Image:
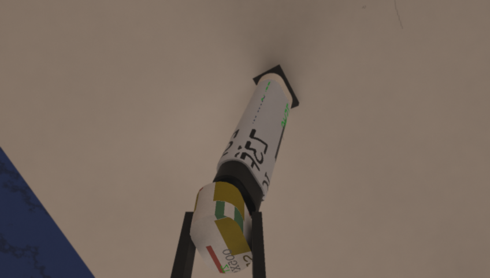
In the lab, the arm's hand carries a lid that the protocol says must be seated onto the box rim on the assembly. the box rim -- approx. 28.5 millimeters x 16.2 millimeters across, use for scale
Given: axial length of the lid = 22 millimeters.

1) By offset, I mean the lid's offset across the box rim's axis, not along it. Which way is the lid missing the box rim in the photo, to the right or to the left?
It's missing it to the left.
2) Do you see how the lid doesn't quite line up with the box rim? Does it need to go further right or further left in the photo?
It needs to go further right.
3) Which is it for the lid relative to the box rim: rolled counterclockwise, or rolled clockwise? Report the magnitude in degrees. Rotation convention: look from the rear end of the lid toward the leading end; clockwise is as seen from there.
clockwise, 11°
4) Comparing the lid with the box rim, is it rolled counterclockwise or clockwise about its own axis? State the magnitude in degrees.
clockwise, 11°
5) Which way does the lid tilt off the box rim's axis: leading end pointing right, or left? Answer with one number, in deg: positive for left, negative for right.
11
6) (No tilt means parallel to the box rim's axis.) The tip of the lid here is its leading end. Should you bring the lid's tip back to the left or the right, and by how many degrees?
The right, 11°
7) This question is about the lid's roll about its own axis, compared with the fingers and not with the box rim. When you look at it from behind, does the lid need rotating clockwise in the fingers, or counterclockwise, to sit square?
clockwise
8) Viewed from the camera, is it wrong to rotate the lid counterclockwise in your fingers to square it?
Yes
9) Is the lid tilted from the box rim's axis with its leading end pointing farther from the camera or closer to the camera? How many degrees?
farther, 9°
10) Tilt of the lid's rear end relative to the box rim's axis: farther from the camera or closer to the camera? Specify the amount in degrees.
closer, 9°
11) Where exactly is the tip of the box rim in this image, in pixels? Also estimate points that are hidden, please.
(235, 198)
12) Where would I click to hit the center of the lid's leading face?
(224, 210)
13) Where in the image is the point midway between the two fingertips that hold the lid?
(224, 224)
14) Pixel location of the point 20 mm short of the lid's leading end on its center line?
(222, 242)
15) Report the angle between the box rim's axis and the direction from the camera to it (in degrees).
45°
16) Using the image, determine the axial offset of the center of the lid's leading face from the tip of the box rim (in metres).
0.009 m
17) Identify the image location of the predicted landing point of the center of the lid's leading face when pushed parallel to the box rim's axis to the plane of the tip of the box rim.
(230, 196)
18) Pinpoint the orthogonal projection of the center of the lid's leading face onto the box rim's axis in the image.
(230, 211)
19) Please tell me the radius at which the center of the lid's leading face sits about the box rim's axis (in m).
0.003 m
